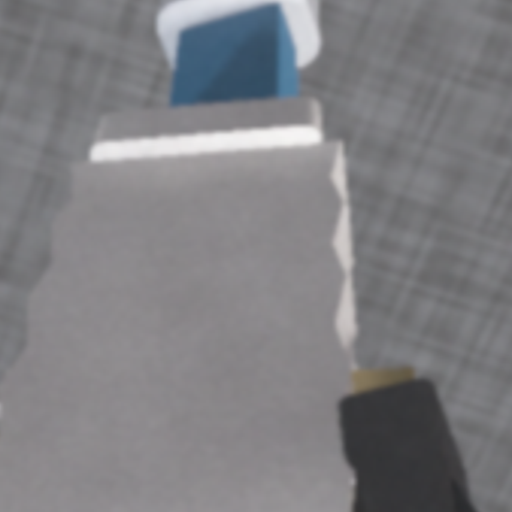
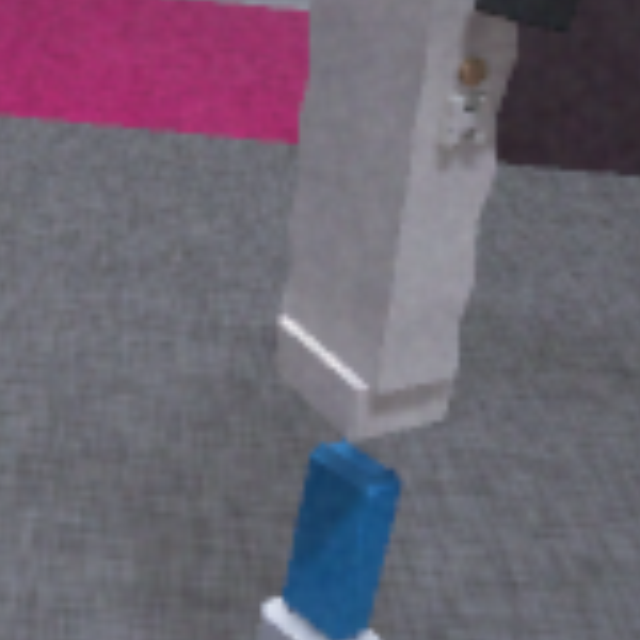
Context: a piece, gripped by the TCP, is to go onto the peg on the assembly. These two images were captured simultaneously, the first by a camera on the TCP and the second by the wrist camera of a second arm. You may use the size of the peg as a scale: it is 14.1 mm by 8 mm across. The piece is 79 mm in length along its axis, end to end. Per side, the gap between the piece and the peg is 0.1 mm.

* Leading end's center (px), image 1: (216, 178)
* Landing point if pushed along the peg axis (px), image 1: (220, 126)
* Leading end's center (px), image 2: (357, 393)
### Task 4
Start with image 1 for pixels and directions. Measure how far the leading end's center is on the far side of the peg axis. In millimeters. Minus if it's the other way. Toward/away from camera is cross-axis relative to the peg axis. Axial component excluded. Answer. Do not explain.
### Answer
-3.3
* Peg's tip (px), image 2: (357, 457)
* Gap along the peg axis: 12.7 mm
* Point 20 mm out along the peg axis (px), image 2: (381, 347)
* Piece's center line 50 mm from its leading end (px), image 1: (186, 415)
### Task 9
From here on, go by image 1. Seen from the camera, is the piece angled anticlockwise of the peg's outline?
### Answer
No
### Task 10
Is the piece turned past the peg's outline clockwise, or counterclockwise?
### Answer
clockwise
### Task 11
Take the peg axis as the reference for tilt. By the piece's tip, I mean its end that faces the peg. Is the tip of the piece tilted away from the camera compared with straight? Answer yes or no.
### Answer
yes
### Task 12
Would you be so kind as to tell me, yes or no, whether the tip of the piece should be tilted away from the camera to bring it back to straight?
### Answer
No
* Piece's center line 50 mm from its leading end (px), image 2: (401, 74)
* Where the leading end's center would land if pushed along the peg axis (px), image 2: (342, 463)
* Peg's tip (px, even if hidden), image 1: (231, 152)
